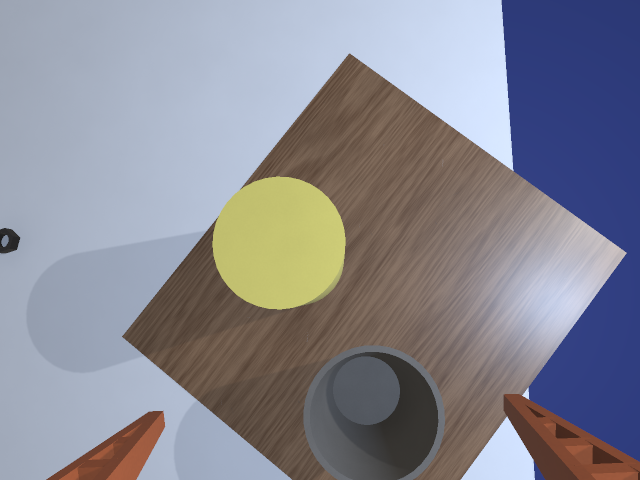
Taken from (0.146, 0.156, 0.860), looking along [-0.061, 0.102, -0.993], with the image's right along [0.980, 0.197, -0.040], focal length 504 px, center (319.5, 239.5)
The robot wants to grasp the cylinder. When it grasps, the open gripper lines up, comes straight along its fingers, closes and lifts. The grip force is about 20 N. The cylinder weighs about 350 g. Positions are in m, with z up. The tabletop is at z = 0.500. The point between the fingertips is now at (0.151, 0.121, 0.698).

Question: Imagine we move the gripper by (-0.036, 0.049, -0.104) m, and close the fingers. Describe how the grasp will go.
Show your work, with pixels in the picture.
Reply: Open fingertips: (187, 265) and (385, 254)
Their height above the table: 0.094 m
Way in: clear.
The fingers overlap it by 0.024 m from their tips.
Width at the pads: 0.064 m
Once gripped, the pads press on it about 5° from head-on.
Weight: about 350 g
Center of mass: (290, 252)
The pads can hold that.
Answer: It's held firmly, and lifts cleanly.

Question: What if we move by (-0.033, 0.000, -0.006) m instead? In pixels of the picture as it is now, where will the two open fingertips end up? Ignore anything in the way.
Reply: (74, 393) and (394, 377)

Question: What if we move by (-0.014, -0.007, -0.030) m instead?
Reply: (152, 410) and (436, 396)

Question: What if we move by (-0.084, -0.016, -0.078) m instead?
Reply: (44, 375) and (265, 364)

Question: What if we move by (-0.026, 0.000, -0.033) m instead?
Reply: (129, 383) and (406, 369)

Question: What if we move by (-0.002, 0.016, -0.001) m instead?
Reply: (171, 366) and (504, 349)

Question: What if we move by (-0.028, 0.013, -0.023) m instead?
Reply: (121, 351) and (411, 336)
